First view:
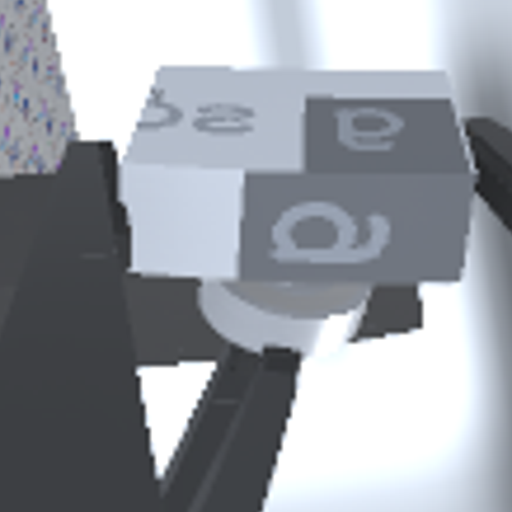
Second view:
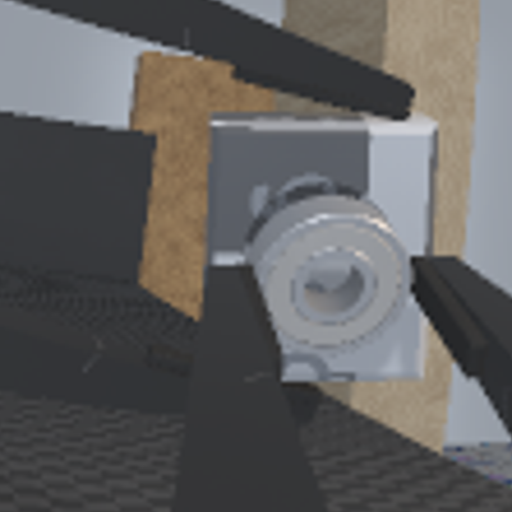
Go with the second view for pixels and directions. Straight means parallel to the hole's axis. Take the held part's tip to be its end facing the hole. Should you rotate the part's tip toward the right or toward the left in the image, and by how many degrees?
Toward the right, 6°
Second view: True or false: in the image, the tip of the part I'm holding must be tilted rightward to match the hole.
True
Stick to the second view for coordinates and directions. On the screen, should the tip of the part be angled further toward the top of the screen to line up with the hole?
No
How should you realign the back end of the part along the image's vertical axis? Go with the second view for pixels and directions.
Tilt it up
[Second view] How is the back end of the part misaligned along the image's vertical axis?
Tilted down
